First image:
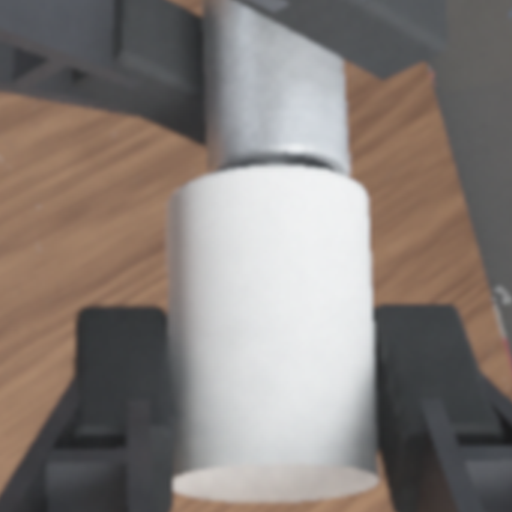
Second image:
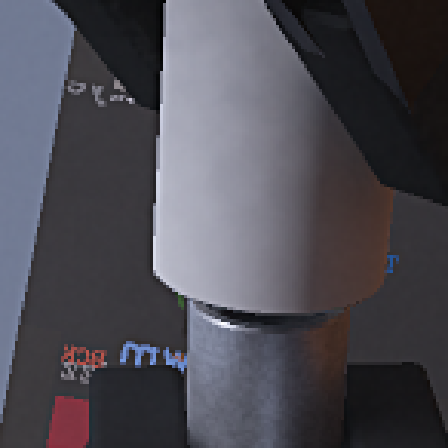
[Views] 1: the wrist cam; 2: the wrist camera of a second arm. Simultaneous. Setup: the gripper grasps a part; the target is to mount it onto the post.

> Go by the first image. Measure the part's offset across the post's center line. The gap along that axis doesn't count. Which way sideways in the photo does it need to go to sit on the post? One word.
right
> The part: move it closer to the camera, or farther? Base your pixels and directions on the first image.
Farther
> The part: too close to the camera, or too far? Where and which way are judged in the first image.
Too close
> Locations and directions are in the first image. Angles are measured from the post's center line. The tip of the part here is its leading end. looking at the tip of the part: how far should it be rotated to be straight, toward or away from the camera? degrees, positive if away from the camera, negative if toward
+3°
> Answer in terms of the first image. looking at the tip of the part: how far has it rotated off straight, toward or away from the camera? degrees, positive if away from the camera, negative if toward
-3°
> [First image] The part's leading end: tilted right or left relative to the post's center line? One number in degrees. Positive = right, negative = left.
1
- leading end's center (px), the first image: (265, 202)
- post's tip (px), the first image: (277, 178)
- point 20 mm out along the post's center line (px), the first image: (286, 370)
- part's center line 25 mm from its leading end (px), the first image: (272, 452)
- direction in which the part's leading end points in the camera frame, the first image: [0.00, -0.97, 0.23]
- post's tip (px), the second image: (269, 297)
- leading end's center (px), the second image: (267, 272)
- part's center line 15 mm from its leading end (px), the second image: (281, 96)
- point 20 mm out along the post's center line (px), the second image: (279, 68)
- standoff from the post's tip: 0.3 cm
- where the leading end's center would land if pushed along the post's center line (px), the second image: (265, 309)
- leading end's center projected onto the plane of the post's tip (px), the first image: (264, 170)
